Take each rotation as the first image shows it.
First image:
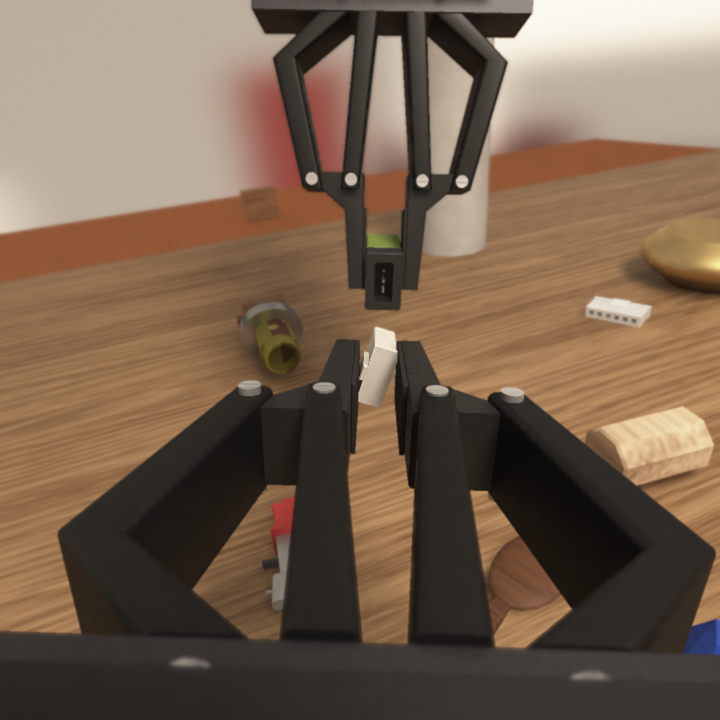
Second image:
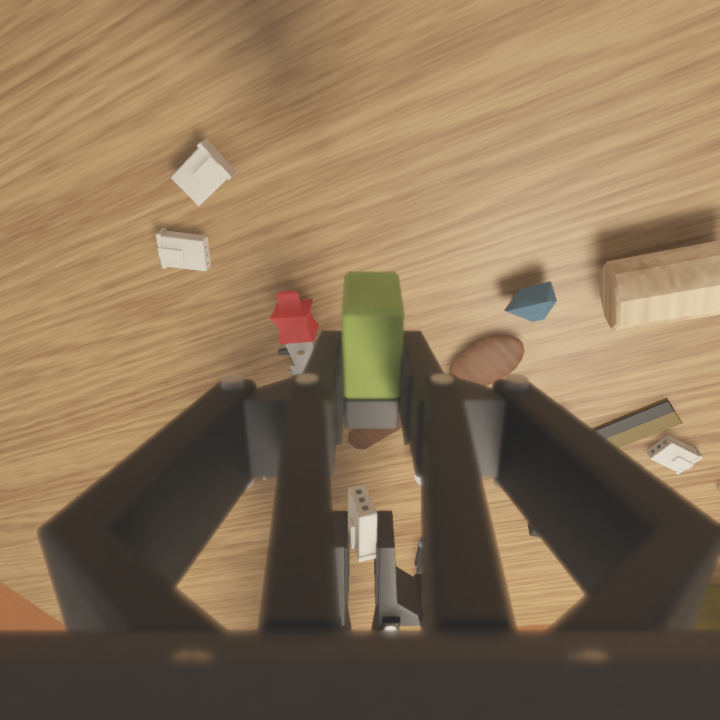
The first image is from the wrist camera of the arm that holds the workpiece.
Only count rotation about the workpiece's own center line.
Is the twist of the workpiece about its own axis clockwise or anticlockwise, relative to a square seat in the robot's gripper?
Clockwise
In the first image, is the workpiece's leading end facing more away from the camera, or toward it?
Away
